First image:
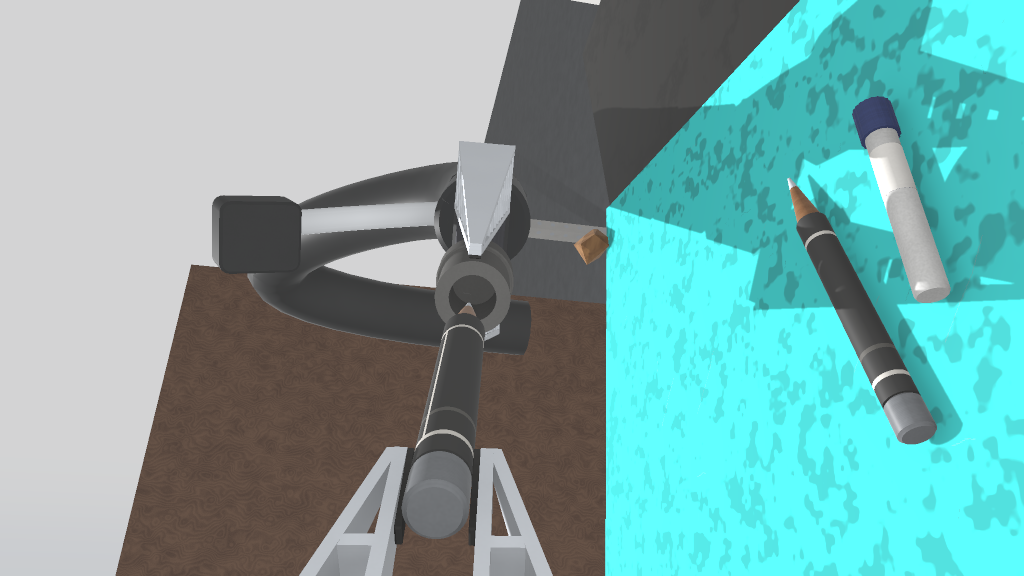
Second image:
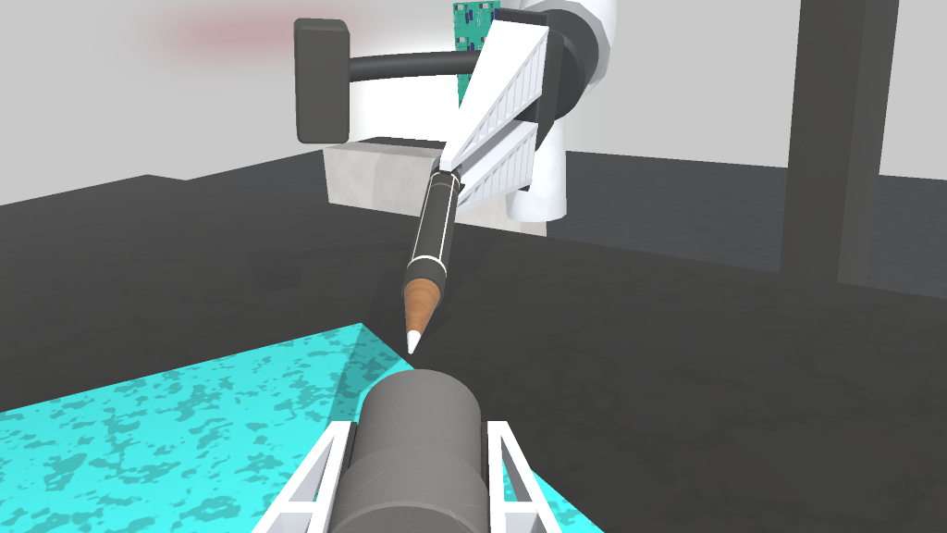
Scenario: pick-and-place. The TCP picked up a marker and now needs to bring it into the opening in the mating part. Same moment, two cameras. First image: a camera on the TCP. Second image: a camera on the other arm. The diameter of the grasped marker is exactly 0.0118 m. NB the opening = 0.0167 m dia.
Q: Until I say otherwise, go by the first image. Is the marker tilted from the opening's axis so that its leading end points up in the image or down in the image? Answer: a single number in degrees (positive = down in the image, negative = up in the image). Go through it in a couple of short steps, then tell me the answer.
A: Leading end at (469,304)
50 mm back along its center line: (460,359)
If it were straight, that would be at (461,351)
The difference has a component of 7.8 px down in the image
At about 3.64 px/mm, that's 7.8 / 3.64 = 2.1 mm
Its rear end leans asin(2.1 / 50) = 2° that way, so its leading end points up in the image
Answer: -2

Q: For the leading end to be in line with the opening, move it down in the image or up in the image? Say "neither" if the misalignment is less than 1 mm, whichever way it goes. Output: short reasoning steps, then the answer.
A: Leading end at (469,304), opening at (472,298)
Gap along the axis ≈ 24.9 mm
Pushed straight in, it lands at (471,286)
Its miss has a component of 11.3 px up in the image
Scale that way ≈ 2.78 px/mm
Offset = 11.3 / 2.78 = 4.1 mm
Answer: Down

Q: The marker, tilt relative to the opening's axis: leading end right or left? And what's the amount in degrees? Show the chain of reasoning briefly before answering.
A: Leading end at (469,304)
50 mm back along its center line: (460,359)
If it were straight, that would be at (461,351)
The difference has a component of 2.1 px left
At about 3.82 px/mm, that's 2.1 / 3.82 = 0.5 mm
Its rear end leans asin(0.5 / 50) = 1° that way, so its leading end points right
Answer: 1° right

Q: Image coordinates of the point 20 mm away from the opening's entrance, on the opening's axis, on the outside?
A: (470,312)

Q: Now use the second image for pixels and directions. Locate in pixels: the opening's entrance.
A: (420,418)

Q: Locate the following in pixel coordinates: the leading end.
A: (410,351)

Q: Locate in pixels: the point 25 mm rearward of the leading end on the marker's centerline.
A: (421,299)

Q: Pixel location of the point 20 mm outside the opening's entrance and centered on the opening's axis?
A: (425,365)

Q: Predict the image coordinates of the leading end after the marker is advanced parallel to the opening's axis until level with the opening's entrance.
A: (402,416)
